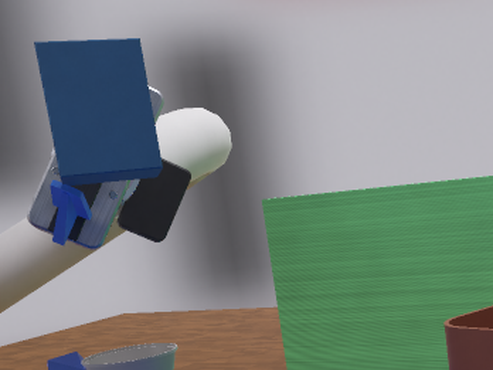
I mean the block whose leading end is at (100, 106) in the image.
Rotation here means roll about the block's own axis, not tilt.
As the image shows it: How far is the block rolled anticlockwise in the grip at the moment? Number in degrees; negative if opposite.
+31.7
